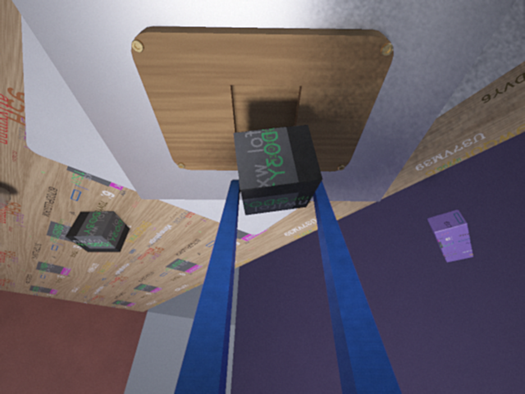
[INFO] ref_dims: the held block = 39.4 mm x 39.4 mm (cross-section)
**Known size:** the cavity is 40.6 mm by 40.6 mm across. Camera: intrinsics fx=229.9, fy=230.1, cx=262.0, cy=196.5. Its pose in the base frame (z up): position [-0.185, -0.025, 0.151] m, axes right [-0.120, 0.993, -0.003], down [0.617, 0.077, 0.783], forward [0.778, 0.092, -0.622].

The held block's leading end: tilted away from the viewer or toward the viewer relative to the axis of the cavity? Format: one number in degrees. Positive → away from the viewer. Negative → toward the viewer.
-16.9

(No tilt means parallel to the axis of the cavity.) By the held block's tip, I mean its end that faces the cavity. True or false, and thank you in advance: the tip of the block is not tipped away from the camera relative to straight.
True

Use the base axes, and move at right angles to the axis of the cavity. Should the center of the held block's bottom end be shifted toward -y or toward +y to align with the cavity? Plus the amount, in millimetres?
-y, 3.3 mm

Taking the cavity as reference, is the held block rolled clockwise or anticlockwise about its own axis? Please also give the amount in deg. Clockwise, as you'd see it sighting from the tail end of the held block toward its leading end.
anticlockwise, 1.1°

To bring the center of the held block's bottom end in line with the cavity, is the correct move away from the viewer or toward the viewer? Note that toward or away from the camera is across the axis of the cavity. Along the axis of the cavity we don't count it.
toward

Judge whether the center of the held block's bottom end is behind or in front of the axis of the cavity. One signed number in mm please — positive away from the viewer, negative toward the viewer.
7.6

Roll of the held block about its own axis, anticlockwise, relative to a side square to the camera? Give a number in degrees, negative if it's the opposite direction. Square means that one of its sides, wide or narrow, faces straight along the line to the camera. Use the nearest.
-8.2

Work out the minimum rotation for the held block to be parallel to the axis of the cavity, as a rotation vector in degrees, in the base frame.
[11, -15, 0]

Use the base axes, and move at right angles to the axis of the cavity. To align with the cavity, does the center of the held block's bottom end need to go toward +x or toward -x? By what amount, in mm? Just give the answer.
-x, 7.2 mm

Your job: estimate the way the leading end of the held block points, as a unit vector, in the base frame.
[-0.26, -0.18, -0.95]

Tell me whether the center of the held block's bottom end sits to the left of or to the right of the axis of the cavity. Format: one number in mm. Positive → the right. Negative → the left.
2.1

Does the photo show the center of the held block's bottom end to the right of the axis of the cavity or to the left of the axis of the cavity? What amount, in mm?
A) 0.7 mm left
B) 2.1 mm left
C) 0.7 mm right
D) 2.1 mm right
D

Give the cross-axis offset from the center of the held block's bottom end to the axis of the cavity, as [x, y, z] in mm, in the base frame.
[-7.2, -3.3, 0.0]

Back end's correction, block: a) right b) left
b

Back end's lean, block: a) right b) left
a

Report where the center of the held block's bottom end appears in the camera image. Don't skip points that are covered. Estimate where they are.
(269, 149)

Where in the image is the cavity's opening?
(265, 117)

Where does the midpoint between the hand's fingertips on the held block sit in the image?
(276, 182)

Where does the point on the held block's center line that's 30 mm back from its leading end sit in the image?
(277, 195)

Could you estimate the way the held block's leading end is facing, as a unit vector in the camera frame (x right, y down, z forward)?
[-0.14, -0.92, 0.37]

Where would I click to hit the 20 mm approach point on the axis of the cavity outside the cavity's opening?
(265, 137)

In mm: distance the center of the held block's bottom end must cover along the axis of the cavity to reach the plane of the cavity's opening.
21.8 mm

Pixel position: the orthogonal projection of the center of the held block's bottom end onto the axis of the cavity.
(265, 139)

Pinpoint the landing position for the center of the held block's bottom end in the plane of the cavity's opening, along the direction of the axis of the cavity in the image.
(268, 127)
